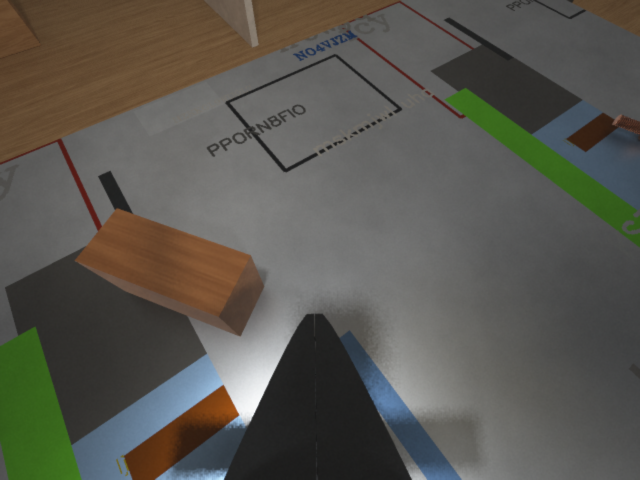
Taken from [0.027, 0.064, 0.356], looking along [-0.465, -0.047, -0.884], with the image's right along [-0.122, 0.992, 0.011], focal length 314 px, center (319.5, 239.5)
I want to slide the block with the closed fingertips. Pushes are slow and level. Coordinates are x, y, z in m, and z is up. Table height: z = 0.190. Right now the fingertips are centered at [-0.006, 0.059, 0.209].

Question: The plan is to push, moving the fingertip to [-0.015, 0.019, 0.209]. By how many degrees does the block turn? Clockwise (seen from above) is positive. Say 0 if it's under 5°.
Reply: 0

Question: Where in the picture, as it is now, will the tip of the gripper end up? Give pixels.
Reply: [234, 296]

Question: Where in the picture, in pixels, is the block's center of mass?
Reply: [181, 275]

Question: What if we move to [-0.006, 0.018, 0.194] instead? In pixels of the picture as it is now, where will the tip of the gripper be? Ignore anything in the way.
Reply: [236, 322]
